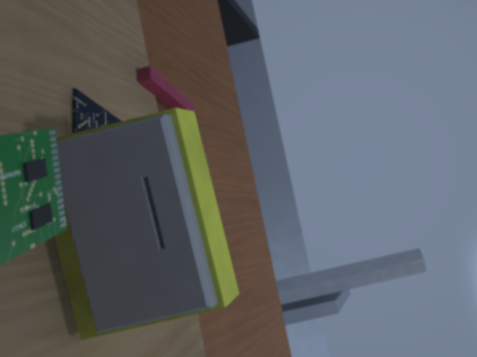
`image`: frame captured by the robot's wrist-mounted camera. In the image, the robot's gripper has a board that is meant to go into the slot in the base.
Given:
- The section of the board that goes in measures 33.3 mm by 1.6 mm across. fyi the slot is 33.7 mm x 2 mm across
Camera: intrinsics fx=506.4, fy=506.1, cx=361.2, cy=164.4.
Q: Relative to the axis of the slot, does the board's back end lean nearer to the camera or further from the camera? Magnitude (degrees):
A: nearer, 7 degrees
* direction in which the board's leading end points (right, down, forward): [-0.09, -0.14, 0.99]
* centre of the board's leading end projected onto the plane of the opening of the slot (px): [153, 170]

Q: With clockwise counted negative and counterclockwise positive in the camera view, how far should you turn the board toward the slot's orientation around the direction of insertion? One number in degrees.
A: +12°

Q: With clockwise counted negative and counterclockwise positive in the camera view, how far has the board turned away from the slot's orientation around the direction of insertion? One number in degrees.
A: -12°
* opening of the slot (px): [153, 212]

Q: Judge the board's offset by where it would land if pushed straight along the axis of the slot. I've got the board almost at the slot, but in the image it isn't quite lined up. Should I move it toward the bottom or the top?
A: bottom

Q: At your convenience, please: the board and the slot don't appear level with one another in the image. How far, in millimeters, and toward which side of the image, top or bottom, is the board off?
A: Toward the top, 19.1 mm
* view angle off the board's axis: 27 degrees
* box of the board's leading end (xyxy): [50, 128, 67, 229]

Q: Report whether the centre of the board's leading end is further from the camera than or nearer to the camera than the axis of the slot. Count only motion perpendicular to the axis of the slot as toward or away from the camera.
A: nearer

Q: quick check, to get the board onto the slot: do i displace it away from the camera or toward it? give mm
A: away from the camera, 3.9 mm
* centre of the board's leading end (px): [58, 179]
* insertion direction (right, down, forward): [0.05, -0.03, 1.00]
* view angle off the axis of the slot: 26 degrees
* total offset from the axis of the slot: 19.5 mm
